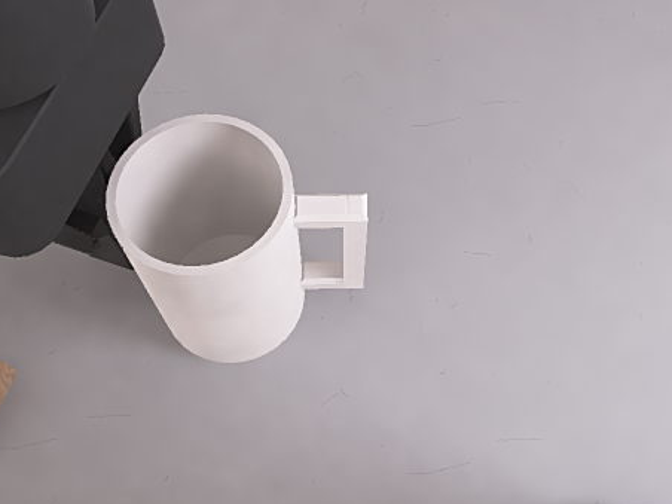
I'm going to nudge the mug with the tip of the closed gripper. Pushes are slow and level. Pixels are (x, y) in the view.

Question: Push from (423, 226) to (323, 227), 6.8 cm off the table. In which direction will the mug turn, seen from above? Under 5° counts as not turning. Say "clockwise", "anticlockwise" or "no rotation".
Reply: no rotation
